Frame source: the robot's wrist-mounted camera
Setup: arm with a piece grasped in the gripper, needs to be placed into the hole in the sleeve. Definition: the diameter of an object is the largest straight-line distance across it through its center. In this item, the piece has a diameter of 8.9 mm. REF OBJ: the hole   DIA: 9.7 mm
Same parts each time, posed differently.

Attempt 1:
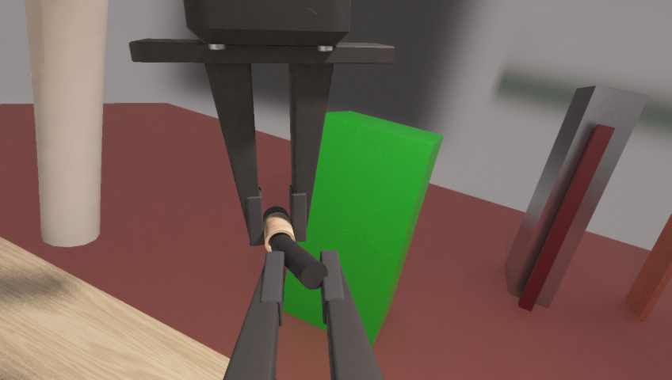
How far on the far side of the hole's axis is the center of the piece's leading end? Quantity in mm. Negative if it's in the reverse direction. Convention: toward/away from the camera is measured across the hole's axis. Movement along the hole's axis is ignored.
-1.6
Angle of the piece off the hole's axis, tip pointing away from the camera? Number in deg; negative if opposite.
11
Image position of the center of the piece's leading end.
(281, 245)
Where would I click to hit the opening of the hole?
(280, 242)

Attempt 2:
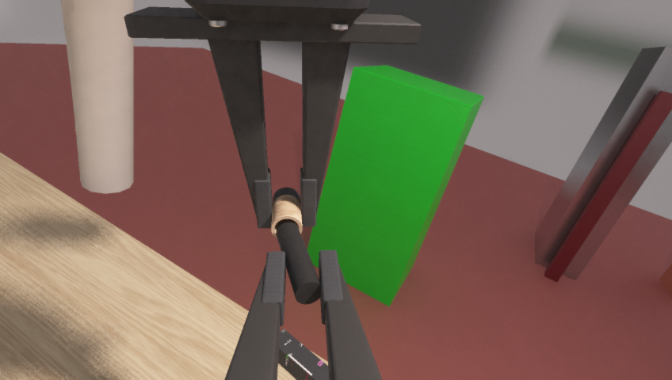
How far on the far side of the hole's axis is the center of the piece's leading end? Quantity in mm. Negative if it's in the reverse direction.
-0.2
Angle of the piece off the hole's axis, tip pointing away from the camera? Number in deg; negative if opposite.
1
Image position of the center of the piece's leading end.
(287, 232)
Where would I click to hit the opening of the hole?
(286, 229)

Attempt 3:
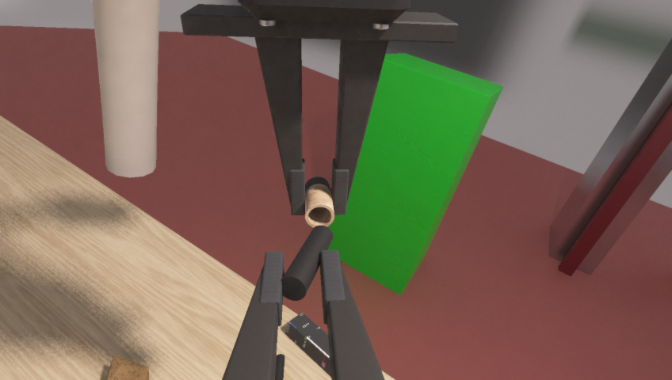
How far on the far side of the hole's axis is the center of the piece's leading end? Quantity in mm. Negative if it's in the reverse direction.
1.4
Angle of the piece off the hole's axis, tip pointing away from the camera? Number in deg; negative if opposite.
9
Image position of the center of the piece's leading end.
(322, 235)
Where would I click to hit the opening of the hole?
(319, 216)

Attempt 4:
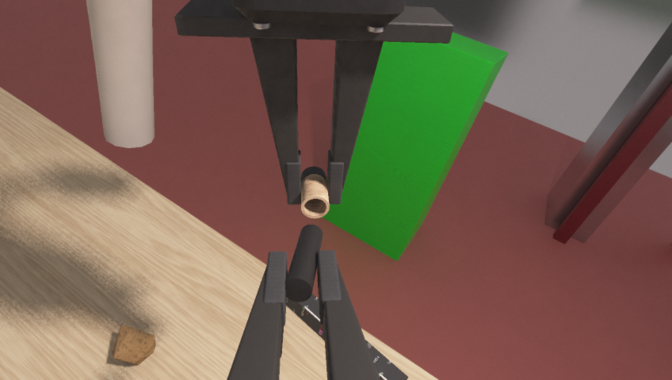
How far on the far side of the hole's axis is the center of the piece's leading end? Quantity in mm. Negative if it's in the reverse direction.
-0.2
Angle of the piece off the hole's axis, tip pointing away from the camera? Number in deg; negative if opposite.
13
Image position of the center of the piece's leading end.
(311, 234)
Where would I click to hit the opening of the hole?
(315, 207)
